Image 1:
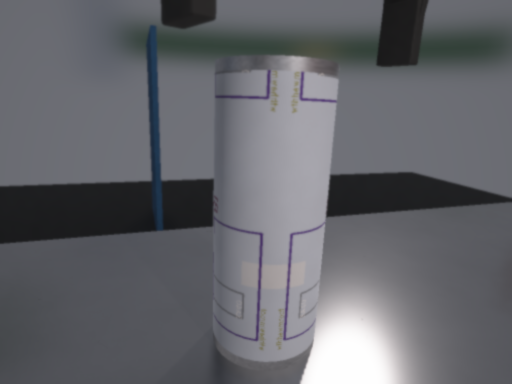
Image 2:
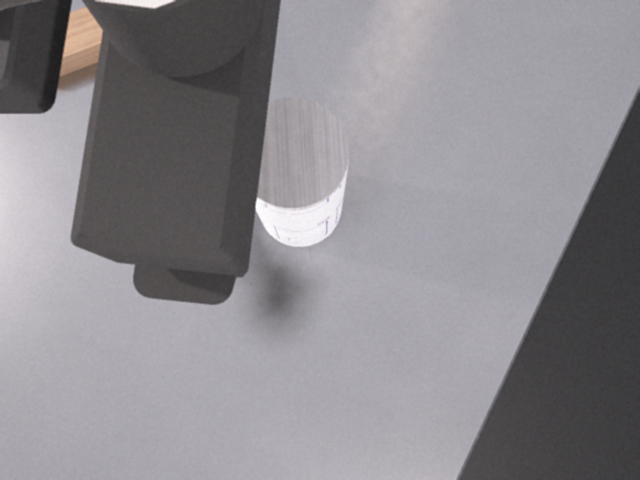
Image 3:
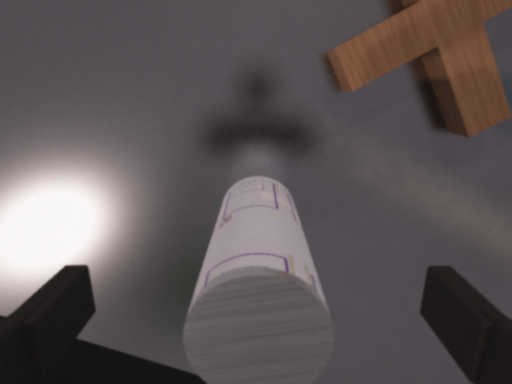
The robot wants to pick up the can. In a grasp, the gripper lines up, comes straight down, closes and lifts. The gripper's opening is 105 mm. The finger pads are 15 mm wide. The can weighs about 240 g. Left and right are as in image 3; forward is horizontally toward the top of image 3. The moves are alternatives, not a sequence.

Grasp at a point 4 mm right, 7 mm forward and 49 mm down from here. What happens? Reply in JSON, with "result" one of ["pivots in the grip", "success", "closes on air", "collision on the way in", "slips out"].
{"result": "slips out"}

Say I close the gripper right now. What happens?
The fingers miss it, and close on air.

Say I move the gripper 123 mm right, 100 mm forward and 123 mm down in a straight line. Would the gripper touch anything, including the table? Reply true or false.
true

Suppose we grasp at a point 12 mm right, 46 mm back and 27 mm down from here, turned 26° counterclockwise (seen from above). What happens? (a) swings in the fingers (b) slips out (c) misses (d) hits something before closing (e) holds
b

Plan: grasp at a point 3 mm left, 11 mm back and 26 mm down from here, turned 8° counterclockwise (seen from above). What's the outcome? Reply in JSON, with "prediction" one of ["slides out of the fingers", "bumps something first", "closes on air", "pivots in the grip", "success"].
{"prediction": "success"}

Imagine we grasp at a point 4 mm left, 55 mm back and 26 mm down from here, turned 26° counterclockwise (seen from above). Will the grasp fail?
Yes.
